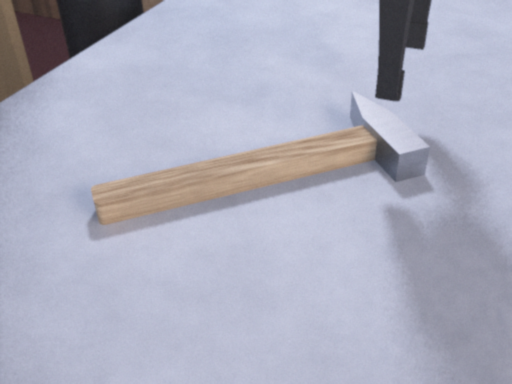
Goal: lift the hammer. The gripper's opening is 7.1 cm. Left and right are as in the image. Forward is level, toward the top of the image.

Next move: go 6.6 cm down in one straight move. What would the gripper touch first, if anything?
The hammer
